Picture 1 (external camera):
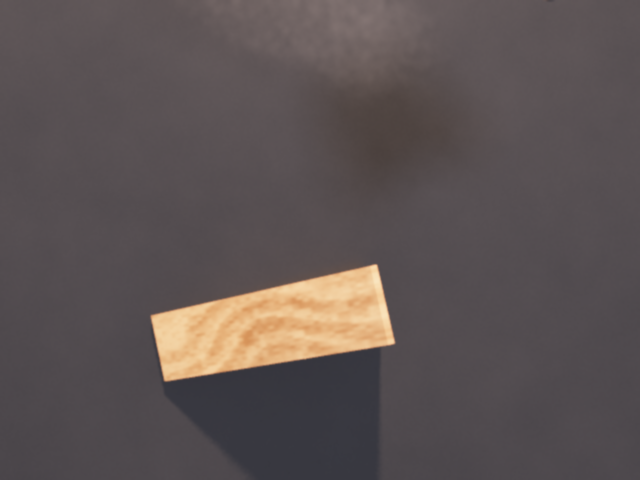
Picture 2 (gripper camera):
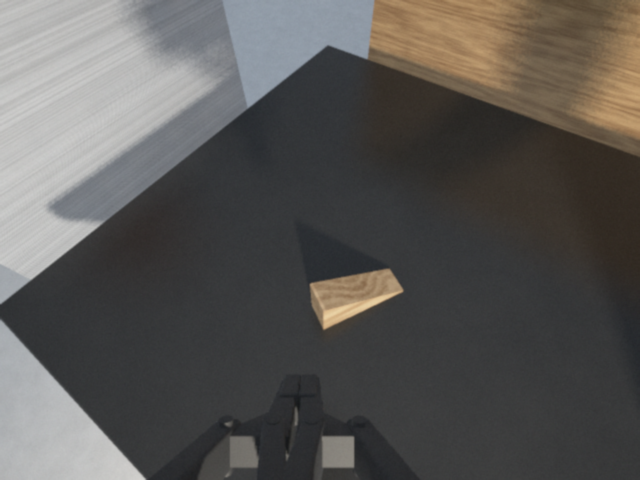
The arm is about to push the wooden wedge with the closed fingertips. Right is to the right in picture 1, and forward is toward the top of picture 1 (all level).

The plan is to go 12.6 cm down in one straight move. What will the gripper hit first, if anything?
The table
